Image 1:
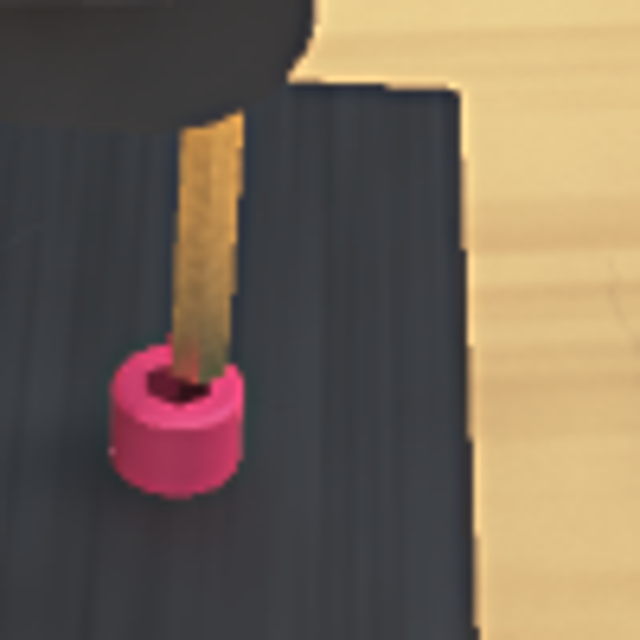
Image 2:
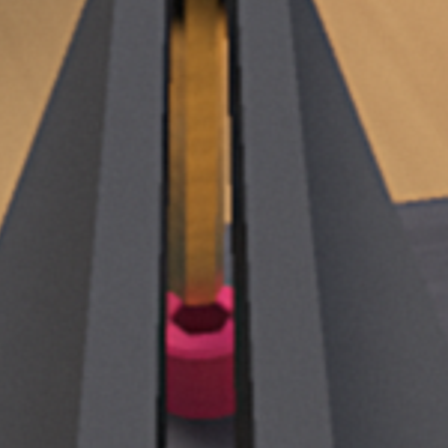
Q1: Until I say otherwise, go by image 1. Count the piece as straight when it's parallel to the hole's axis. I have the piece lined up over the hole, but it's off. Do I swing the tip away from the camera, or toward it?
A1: Toward the camera.
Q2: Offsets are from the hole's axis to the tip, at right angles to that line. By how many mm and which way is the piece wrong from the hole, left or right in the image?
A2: 1.2 mm right
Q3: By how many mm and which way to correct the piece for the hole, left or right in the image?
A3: 1.2 mm left
